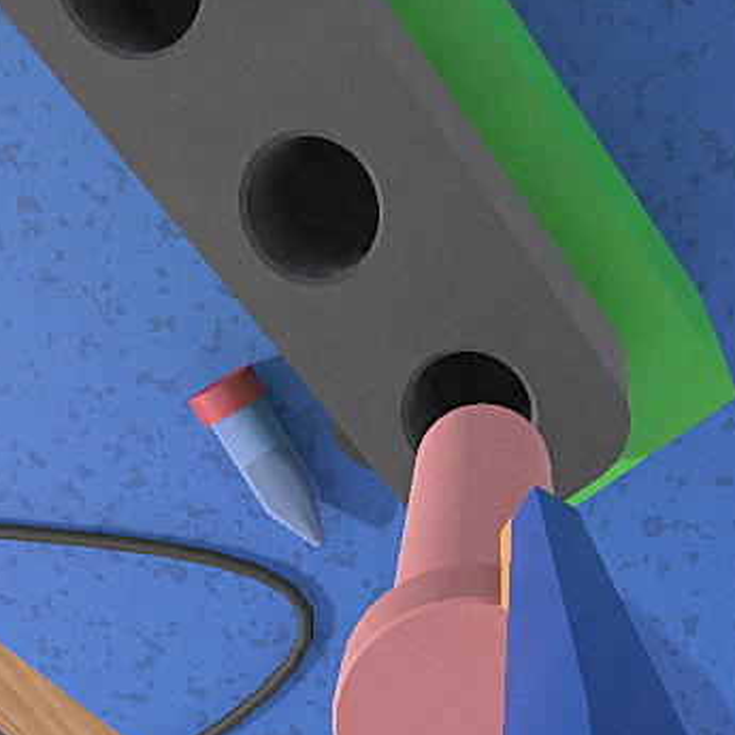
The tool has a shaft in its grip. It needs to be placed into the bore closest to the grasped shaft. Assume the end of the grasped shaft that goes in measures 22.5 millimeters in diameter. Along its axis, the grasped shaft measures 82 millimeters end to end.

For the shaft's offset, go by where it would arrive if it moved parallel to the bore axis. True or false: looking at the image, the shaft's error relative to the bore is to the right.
True
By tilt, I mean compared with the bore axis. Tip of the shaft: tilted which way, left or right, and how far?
5° to the left
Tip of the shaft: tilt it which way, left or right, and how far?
5° to the right
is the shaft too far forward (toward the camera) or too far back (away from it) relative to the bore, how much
too far back, 1.6 mm
